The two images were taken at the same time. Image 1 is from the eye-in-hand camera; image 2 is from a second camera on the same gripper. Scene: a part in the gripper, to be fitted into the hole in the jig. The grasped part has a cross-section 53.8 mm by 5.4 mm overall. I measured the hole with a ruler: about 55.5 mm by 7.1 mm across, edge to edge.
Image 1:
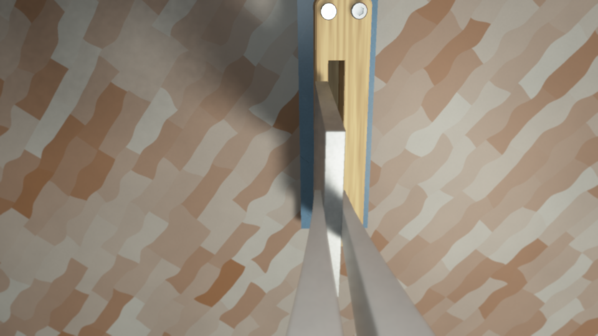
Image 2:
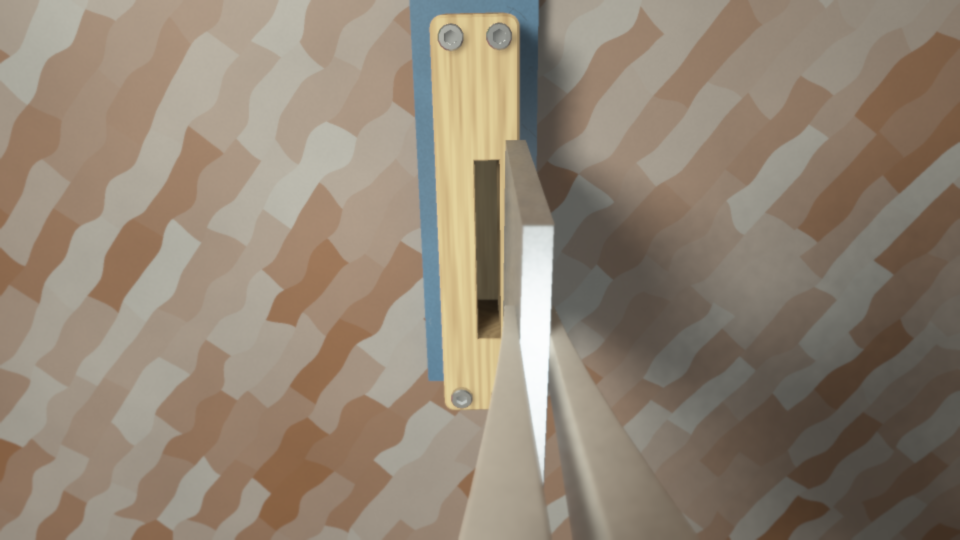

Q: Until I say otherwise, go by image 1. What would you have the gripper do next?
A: Move the part 8.5 mm right and 5.7 mm toward the camera. Then slide it straight in.
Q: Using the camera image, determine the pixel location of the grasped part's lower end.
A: (320, 140)
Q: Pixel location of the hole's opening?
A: (335, 122)
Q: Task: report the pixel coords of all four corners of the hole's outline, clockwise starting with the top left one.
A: (328, 60), (344, 60), (342, 178), (327, 178)
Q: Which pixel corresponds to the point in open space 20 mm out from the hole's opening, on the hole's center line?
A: (339, 135)
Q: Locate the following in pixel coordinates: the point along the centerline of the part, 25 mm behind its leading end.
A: (323, 159)
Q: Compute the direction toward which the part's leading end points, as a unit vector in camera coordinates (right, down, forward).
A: [0.00, -0.36, 0.93]
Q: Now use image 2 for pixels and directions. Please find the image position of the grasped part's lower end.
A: (513, 234)
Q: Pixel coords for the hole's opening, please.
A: (488, 254)
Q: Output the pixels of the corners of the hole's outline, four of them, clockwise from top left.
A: (474, 160), (499, 160), (501, 338), (477, 339)
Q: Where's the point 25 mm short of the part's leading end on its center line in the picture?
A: (518, 265)
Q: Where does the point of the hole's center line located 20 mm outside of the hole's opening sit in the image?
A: (489, 279)
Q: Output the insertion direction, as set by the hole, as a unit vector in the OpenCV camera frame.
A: [-0.01, -0.36, 0.93]
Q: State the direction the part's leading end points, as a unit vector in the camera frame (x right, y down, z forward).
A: [0.00, -0.36, 0.93]
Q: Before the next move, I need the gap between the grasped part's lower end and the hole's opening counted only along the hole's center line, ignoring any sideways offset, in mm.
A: 3.9
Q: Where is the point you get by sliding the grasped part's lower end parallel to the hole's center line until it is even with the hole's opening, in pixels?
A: (512, 229)
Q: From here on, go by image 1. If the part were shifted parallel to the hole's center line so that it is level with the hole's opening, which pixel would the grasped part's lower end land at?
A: (319, 137)
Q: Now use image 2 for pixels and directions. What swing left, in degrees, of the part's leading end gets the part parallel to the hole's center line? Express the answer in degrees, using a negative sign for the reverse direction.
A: 0
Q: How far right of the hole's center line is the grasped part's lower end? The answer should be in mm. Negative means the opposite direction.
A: 7.9
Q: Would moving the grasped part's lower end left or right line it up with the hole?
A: Left
